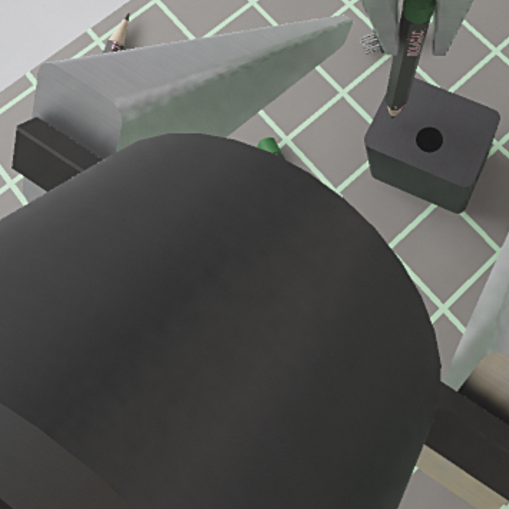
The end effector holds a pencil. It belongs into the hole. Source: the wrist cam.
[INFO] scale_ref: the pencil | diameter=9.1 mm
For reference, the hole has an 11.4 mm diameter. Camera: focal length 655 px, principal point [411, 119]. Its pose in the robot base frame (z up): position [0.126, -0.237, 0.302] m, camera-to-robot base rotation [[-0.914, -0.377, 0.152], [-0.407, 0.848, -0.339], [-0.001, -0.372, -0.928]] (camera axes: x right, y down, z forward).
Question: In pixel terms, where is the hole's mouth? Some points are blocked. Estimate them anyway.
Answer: [429, 139]
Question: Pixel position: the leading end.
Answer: [392, 117]
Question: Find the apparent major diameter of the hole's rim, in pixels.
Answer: 27 px
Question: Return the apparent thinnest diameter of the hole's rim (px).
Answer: 25 px
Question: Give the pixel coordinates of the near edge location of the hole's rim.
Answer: [429, 152]
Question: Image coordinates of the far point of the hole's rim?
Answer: [429, 126]
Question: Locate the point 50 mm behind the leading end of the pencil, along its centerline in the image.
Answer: [403, 68]
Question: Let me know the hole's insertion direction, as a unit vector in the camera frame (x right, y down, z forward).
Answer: [0.00, 0.37, 0.93]
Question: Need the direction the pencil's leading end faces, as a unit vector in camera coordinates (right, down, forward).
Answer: [-0.11, 0.34, 0.94]
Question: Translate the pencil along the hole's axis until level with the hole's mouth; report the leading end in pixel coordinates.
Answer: [392, 119]
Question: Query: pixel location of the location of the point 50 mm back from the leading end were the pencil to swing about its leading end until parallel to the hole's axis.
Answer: [388, 63]
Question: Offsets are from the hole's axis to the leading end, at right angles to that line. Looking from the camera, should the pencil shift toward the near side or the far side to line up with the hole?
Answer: Near side
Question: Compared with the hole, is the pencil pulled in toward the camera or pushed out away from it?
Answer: Pushed out
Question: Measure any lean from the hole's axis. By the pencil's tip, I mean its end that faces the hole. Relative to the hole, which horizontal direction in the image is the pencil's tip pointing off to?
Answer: Left
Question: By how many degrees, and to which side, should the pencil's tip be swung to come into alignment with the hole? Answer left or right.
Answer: 6 degrees, right
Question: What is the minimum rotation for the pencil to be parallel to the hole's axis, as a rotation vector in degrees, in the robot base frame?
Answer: [-1, 7, 0]
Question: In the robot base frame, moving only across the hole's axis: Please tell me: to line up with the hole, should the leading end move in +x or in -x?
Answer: -x
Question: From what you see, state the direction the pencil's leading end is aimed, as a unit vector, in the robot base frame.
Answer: [0.11, 0.01, -0.99]
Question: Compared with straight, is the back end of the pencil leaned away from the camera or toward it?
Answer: Toward the camera
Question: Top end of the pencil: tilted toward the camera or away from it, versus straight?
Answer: Toward
